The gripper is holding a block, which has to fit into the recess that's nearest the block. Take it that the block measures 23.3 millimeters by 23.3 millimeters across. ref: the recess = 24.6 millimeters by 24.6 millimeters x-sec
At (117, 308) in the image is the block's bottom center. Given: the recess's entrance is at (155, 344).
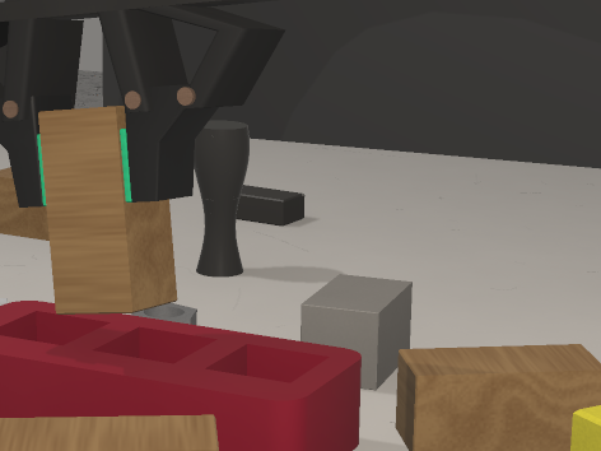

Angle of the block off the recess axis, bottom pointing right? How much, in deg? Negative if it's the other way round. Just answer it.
+4
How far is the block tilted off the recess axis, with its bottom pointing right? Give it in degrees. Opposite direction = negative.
+4
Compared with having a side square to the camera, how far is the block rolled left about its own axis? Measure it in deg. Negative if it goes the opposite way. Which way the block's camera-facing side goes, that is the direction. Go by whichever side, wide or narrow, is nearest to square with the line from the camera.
+32
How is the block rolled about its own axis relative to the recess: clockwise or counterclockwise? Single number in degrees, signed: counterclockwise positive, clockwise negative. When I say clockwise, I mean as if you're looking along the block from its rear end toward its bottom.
0
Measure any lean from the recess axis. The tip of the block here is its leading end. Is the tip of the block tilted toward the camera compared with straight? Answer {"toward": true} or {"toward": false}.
{"toward": true}
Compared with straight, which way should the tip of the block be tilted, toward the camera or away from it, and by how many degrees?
Away from the camera, 10°
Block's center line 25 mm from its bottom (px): (109, 214)
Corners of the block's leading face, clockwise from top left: (58, 314), (104, 303), (175, 301), (132, 313)
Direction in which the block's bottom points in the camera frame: [0.07, 0.99, 0.10]
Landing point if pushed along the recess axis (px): (118, 345)
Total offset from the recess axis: 10 mm
